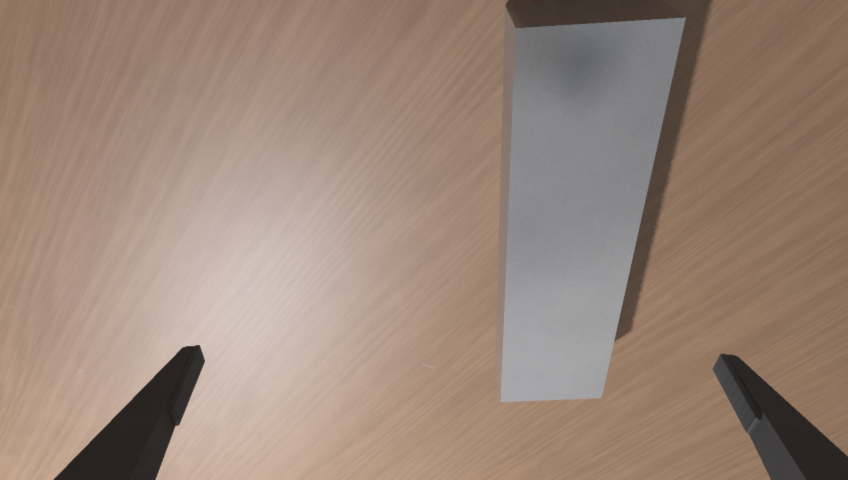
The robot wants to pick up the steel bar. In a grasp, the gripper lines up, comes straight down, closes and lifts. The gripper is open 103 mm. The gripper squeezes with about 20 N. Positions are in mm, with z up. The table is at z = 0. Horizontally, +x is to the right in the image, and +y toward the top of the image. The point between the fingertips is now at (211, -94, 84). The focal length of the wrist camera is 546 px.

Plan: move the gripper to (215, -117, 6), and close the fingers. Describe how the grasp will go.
A finger hits the steel bar on the way in.

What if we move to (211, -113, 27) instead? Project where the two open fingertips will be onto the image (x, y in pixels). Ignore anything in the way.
(278, 249) and (616, 256)

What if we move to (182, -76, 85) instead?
(17, 286) and (592, 296)
